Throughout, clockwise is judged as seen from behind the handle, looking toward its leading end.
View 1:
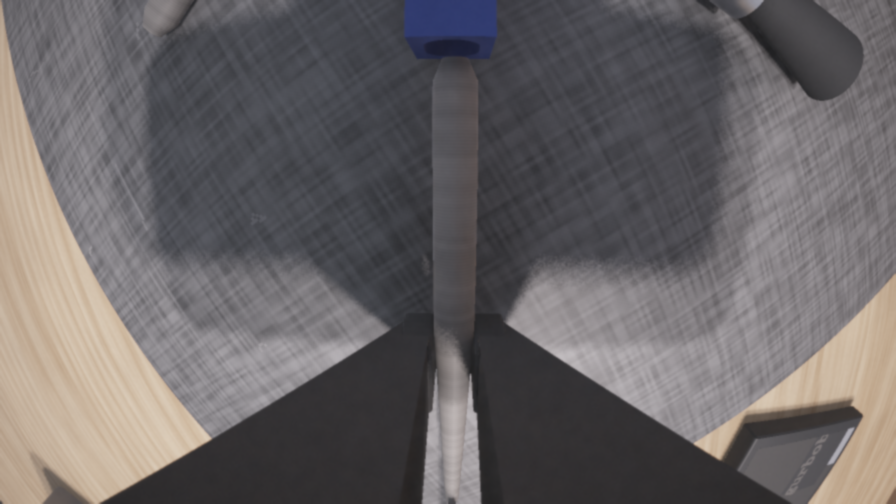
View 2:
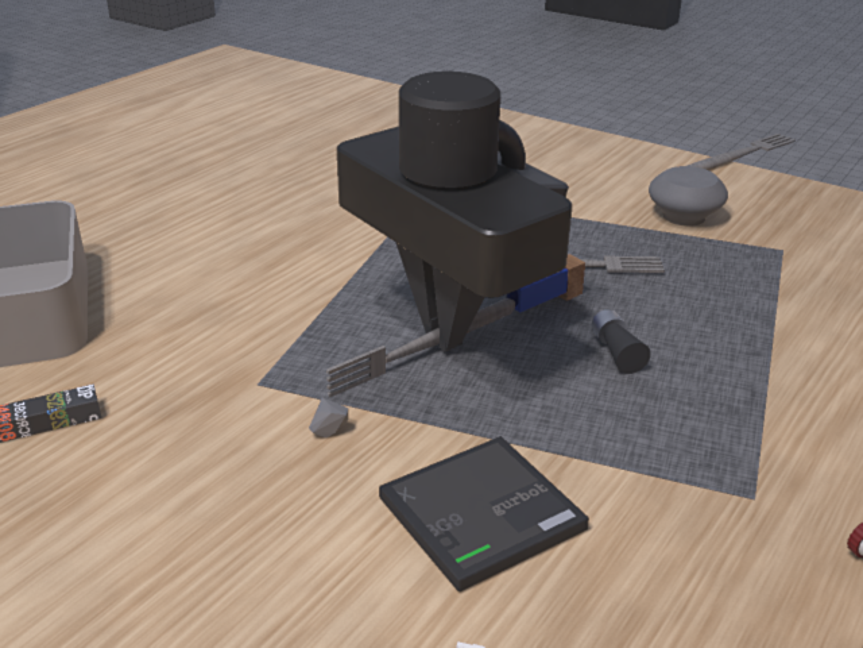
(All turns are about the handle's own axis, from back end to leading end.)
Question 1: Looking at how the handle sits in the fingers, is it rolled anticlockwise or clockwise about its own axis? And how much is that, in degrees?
clockwise, 2.1°
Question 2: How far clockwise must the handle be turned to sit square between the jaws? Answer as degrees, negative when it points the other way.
-2.1
